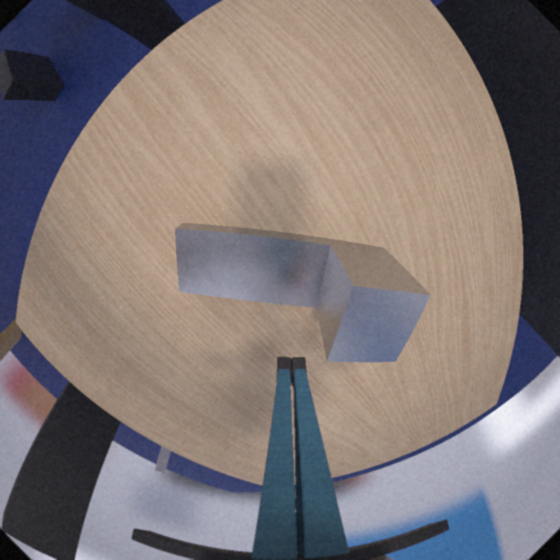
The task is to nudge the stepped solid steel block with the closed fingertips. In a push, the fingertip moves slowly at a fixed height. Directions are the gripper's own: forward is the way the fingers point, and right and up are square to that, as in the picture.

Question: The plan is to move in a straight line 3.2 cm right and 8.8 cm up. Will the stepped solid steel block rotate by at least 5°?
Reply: No

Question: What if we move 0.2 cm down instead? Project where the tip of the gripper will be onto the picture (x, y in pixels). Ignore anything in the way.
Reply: (290, 364)
